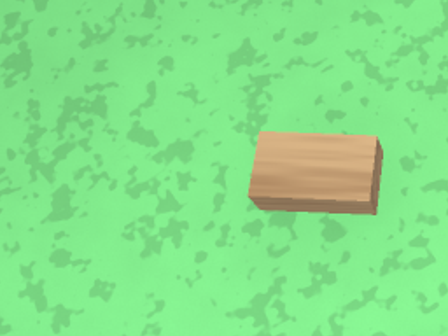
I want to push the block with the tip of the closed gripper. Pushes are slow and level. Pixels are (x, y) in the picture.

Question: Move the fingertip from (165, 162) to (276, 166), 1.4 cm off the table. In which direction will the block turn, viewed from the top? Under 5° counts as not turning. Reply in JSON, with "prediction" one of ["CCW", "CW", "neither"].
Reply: {"prediction": "neither"}
